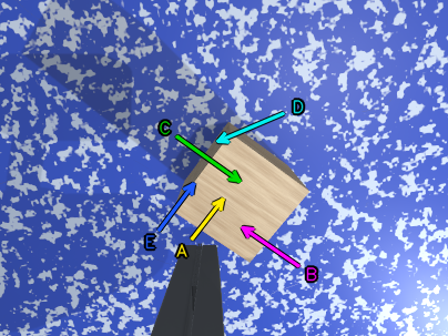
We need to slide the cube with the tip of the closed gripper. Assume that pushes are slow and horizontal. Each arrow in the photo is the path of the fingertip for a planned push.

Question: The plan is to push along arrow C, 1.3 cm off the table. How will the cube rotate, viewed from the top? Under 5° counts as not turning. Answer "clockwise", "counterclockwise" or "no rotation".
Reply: no rotation
